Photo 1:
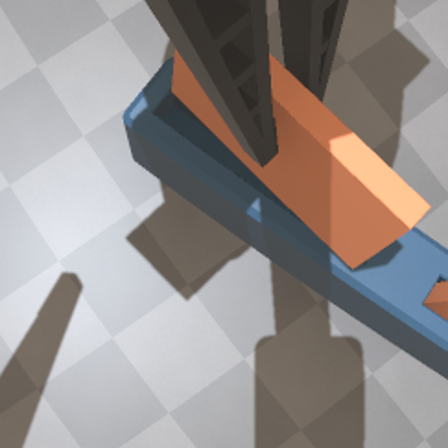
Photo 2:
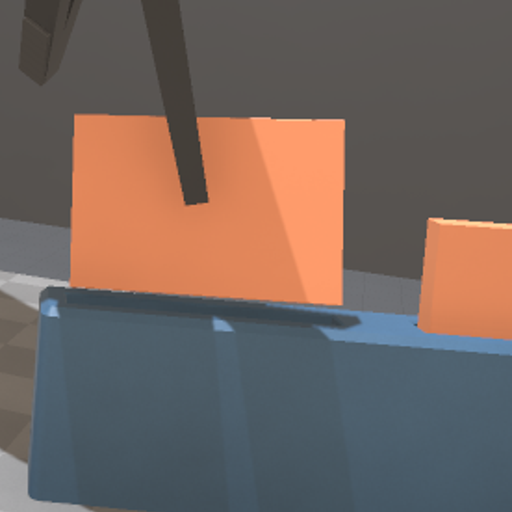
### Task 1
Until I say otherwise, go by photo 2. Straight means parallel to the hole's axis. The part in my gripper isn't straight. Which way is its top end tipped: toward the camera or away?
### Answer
Away from the camera.
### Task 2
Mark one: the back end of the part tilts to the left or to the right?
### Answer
left
